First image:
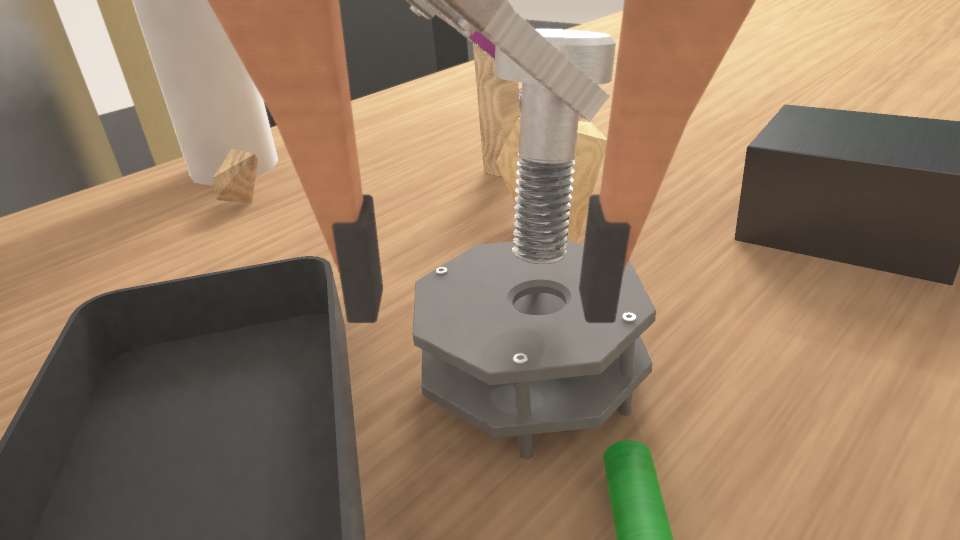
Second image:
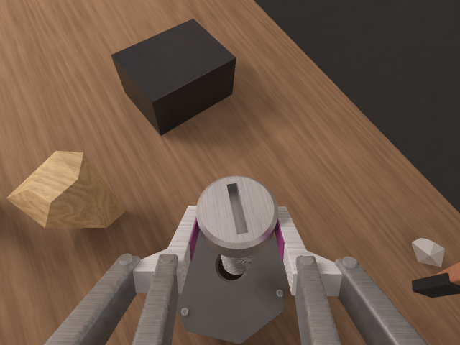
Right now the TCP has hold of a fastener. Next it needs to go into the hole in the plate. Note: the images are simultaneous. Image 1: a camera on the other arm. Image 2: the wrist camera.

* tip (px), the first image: (538, 254)
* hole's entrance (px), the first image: (538, 296)
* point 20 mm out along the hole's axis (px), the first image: (537, 251)
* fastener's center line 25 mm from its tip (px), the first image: (544, 188)
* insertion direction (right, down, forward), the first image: [0.08, 0.86, 0.51]
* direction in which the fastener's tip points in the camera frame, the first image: [-0.03, 0.91, 0.41]
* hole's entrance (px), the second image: (231, 265)
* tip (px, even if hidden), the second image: (236, 260)
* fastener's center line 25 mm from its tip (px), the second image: (236, 247)
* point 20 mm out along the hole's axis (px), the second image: (234, 260)
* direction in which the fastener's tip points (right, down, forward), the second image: [0.02, 0.57, 0.82]
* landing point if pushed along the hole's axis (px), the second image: (234, 265)
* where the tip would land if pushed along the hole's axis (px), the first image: (540, 298)
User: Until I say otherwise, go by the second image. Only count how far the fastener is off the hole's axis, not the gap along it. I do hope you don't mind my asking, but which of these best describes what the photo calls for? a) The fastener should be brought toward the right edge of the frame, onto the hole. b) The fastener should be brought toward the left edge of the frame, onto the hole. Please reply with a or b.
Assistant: b
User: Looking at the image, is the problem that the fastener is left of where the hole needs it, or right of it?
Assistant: It's right of it.
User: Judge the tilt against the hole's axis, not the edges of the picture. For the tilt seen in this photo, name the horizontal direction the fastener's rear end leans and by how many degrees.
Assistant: Left, 4.8°
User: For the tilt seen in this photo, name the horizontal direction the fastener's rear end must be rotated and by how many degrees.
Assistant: Right, 4.8°
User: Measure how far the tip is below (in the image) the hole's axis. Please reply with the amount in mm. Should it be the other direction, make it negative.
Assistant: -0.1
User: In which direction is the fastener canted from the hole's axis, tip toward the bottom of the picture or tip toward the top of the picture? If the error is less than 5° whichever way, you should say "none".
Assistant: down
